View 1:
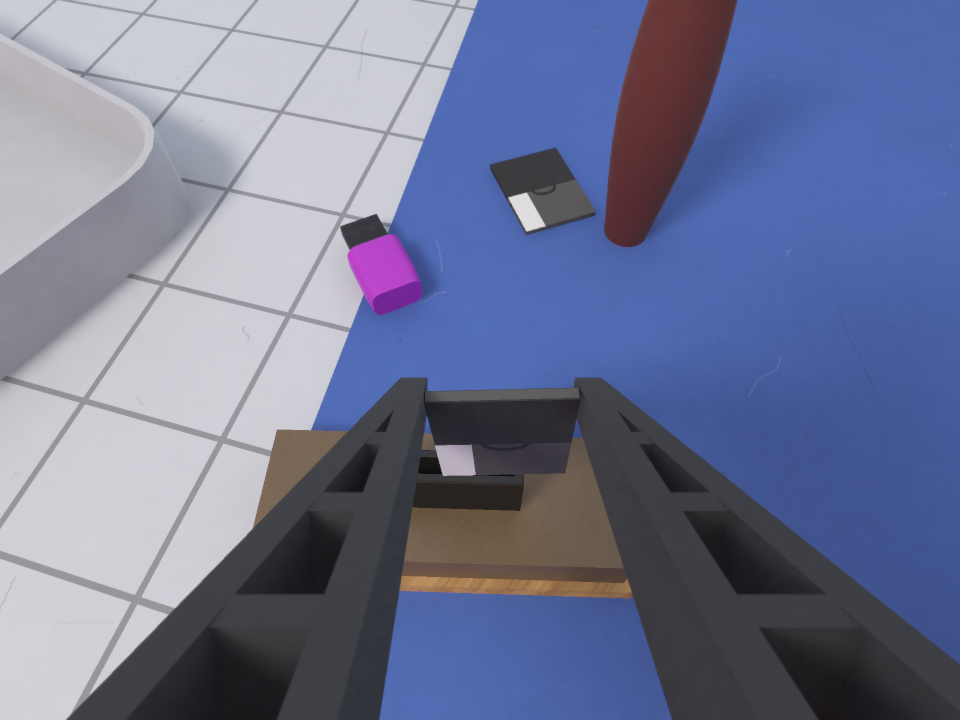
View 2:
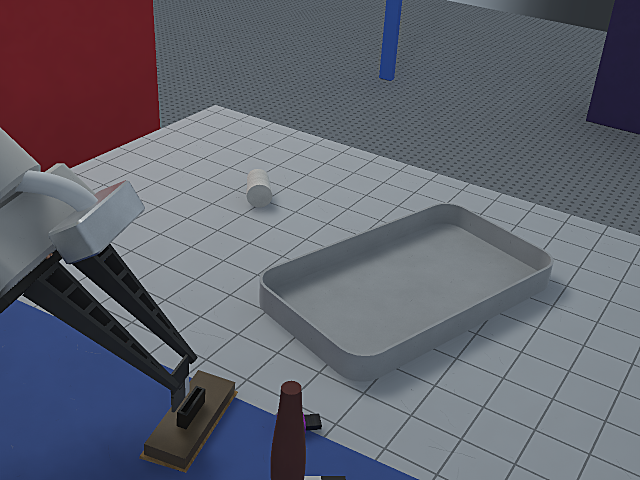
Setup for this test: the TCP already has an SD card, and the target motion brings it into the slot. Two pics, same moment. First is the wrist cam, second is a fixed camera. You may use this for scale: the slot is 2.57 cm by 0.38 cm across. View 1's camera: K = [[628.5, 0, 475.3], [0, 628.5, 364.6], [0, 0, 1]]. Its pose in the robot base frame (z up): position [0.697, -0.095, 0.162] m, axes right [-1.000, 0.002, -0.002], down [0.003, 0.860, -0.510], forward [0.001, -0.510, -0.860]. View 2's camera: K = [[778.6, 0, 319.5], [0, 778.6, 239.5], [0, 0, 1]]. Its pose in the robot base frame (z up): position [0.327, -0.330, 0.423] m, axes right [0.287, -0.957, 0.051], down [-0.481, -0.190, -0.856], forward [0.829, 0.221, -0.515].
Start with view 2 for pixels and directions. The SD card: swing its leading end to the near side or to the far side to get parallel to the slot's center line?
Far side
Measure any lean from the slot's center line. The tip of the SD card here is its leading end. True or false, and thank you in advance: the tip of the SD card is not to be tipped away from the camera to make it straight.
False
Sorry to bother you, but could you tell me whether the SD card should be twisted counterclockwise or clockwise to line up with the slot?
Clockwise
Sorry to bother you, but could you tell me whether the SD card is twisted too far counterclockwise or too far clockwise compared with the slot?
Counterclockwise
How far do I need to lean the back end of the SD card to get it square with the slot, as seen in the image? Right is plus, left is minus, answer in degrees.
3.1°
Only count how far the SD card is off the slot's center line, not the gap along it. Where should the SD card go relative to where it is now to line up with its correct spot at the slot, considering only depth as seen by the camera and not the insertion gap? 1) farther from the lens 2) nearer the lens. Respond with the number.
1
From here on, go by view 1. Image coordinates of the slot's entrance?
[453, 466]
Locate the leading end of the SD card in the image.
[503, 469]
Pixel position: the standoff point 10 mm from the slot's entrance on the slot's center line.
[451, 443]
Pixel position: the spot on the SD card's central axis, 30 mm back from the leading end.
[501, 400]
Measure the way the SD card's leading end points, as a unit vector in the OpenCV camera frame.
[0.05, 0.50, 0.86]
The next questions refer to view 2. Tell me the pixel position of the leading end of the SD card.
[180, 401]
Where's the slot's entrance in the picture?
[191, 399]
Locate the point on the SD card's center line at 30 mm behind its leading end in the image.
[179, 366]
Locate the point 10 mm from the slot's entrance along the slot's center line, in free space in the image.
[192, 389]
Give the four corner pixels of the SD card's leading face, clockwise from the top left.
[186, 390], [189, 391], [174, 412], [171, 412]
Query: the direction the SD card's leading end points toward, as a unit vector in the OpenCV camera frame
[-0.06, 0.88, 0.47]
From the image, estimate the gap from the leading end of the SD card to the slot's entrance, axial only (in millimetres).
6.0 mm
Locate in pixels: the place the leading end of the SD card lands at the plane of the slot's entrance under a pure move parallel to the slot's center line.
[180, 407]
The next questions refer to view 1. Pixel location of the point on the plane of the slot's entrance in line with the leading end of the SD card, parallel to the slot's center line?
[502, 482]
